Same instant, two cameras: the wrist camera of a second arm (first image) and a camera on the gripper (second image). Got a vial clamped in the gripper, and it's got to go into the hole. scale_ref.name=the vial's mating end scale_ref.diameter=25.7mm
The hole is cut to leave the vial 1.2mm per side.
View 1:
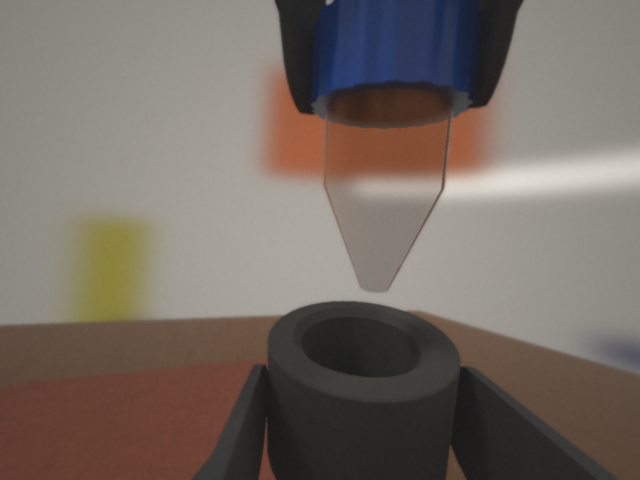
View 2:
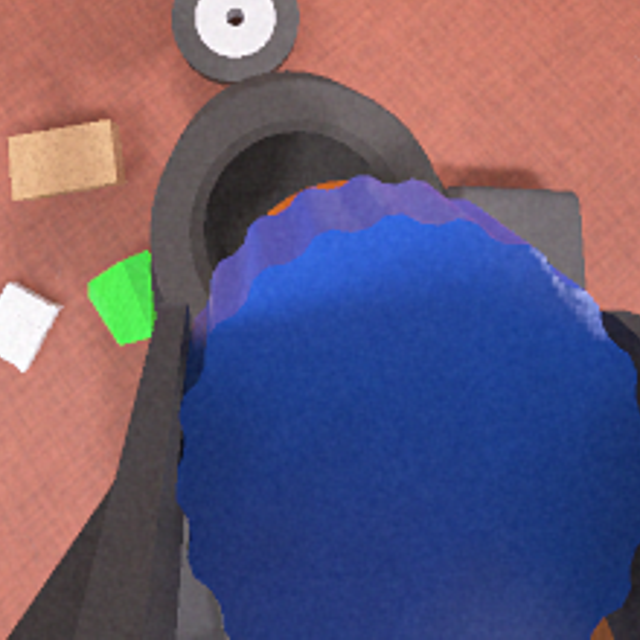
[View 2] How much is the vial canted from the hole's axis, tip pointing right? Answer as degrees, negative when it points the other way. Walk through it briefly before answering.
Tip at (326, 247)
50 mm back along its center line: (405, 436)
If it were straight, that would be at (405, 436)
The difference has a component of 0.0 px right
At about 14.07 px/mm, that's 0.0 / 14.07 = 0.0 mm
Its rear end leans asin(0.0 / 50) = 0° that way
=> 0

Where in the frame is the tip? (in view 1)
(374, 288)

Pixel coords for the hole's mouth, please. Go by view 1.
(359, 334)

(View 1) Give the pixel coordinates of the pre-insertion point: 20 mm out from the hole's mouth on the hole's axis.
(365, 252)

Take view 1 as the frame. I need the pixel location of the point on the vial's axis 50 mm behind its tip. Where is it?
(390, 54)

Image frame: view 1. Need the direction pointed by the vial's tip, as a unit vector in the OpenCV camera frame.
[-0.04, 0.99, 0.16]

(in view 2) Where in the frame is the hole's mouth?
(299, 231)

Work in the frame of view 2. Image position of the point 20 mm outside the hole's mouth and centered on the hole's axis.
(312, 271)

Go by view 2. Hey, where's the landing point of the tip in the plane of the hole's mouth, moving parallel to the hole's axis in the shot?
(317, 226)

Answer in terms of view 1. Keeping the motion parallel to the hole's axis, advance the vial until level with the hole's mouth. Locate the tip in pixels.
(370, 334)

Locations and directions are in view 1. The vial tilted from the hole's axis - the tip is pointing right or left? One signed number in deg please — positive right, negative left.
0
